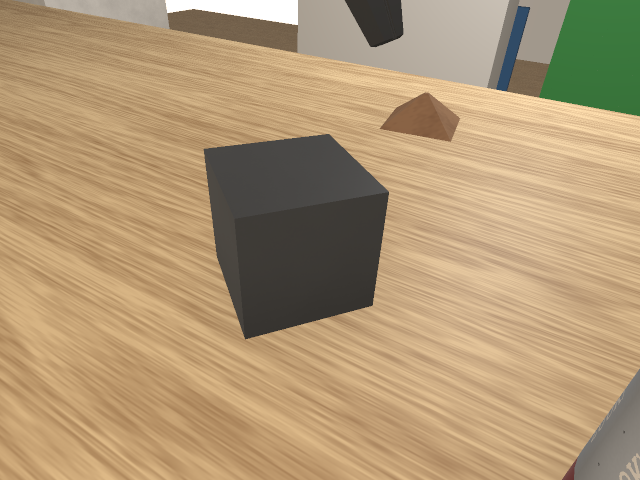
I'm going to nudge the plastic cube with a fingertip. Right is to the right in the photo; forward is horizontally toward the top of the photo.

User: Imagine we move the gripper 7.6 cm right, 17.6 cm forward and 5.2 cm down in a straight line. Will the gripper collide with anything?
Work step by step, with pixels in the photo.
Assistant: Path of the gripper's tip: (388, 42) to (445, 67)
Height above the table: 9.7 cm to 4.5 cm
Nothing is in the way.
Answer: No
